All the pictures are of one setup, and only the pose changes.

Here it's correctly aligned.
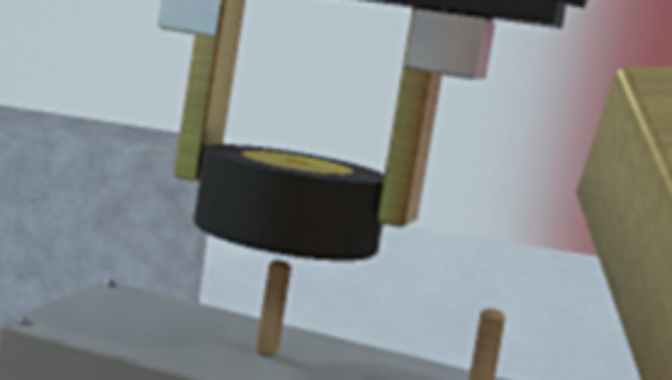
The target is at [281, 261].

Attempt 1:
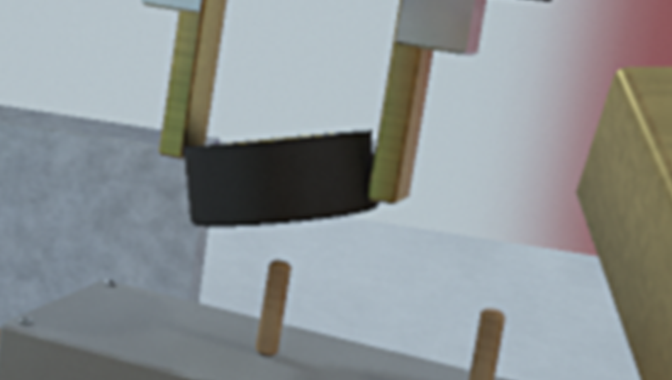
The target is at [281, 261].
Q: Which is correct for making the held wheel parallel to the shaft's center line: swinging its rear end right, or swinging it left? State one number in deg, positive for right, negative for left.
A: 15
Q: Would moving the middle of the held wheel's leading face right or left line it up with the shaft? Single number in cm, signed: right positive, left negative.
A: 0.11
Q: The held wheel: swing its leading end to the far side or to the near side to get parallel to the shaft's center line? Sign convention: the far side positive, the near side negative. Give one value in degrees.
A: 5
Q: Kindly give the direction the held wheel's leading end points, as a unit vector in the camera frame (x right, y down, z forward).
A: [0.09, 1.00, -0.03]

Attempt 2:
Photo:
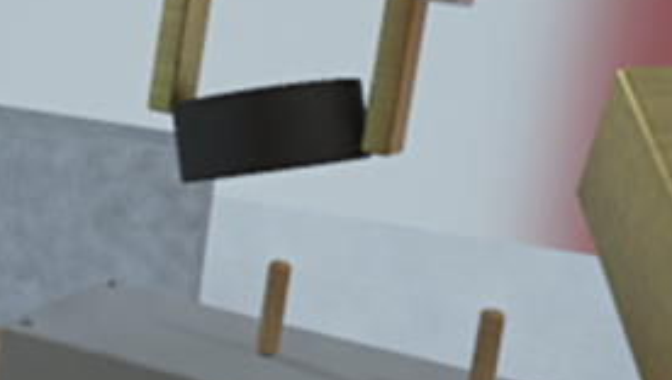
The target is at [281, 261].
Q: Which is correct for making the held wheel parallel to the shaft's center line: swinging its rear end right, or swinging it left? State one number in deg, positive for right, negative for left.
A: 17
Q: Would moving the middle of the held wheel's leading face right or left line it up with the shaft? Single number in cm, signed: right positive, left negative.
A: 0.51
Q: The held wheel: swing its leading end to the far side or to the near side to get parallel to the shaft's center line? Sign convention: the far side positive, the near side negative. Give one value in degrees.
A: 7
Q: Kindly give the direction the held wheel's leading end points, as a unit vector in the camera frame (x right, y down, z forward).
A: [0.14, 0.99, -0.06]

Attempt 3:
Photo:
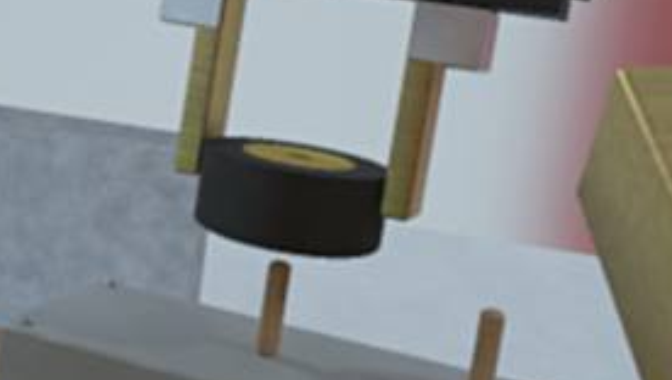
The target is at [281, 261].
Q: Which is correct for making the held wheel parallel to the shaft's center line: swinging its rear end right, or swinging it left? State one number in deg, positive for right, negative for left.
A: 0
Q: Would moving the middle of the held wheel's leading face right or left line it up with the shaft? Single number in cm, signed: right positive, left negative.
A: -0.01
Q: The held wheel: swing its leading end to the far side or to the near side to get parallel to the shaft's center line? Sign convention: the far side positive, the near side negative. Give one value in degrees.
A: -2
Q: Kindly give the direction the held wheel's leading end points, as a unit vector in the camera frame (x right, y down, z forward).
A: [-0.15, 0.98, 0.11]

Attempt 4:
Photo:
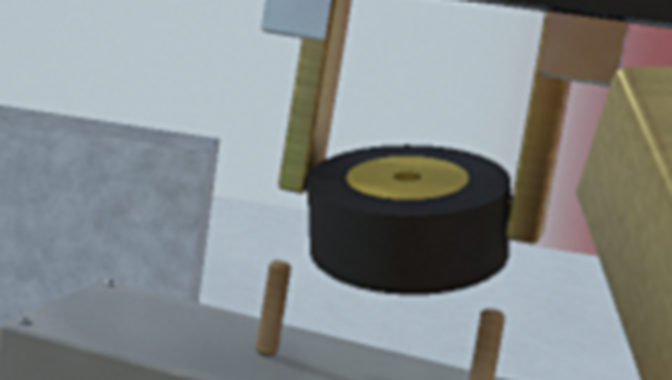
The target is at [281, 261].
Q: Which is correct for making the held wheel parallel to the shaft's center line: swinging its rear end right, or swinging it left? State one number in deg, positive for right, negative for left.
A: 10
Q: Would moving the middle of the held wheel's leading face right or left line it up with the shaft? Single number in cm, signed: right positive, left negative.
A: -3.26
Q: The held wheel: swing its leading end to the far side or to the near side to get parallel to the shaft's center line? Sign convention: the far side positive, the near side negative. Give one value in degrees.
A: -14
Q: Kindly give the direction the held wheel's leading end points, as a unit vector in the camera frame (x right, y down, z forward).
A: [0.06, 0.96, 0.28]
